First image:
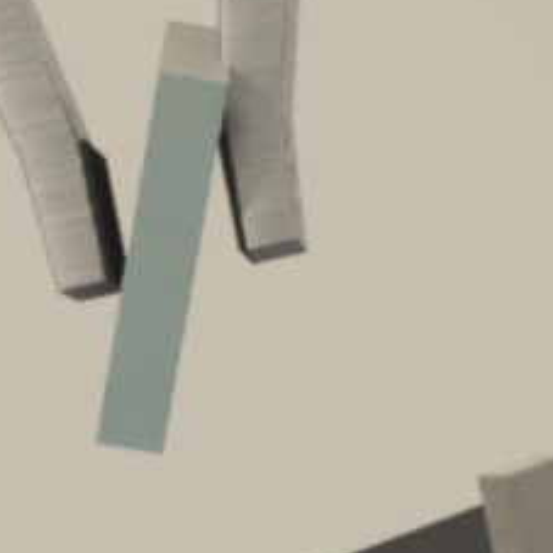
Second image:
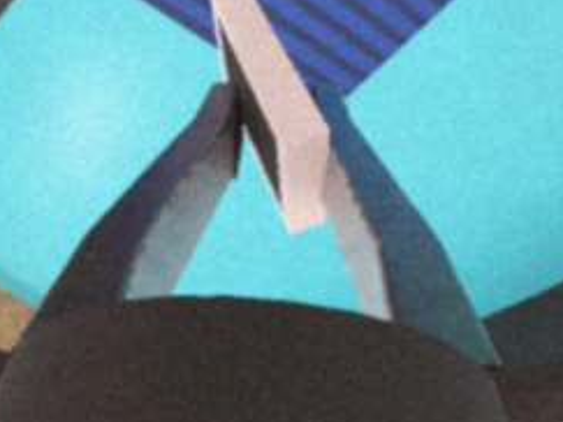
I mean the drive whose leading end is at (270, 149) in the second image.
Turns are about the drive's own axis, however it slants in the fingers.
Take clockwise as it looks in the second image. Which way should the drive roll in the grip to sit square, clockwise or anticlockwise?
Clockwise
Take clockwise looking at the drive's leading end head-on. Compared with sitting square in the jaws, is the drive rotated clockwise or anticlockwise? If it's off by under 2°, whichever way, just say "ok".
Clockwise
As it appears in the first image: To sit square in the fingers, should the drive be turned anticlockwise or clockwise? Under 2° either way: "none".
Anticlockwise
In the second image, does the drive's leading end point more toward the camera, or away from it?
Away
